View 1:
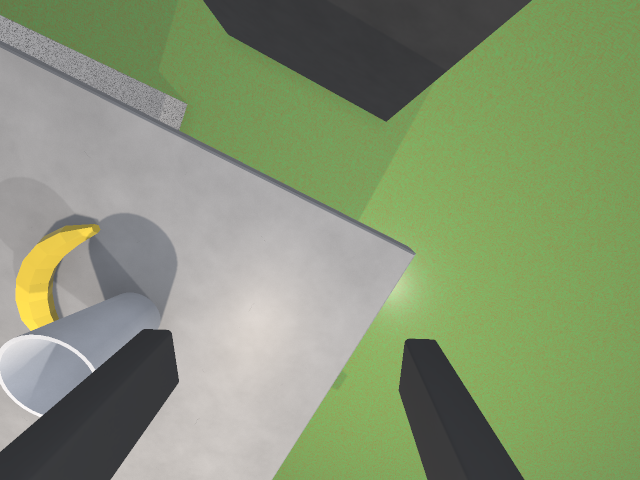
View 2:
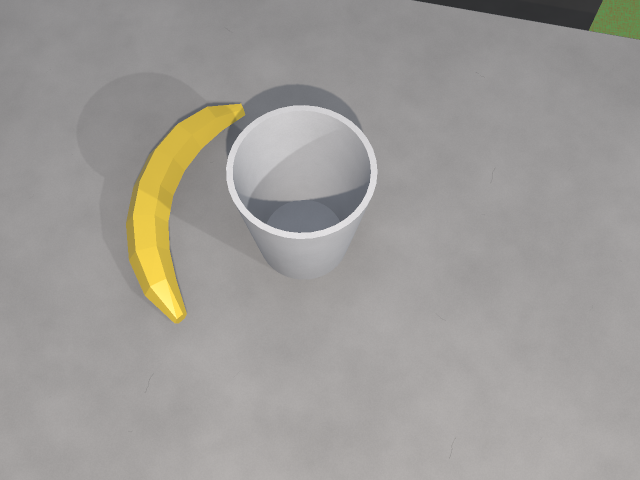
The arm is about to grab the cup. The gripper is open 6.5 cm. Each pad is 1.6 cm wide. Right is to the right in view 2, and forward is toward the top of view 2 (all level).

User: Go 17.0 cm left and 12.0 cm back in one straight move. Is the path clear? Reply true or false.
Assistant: true
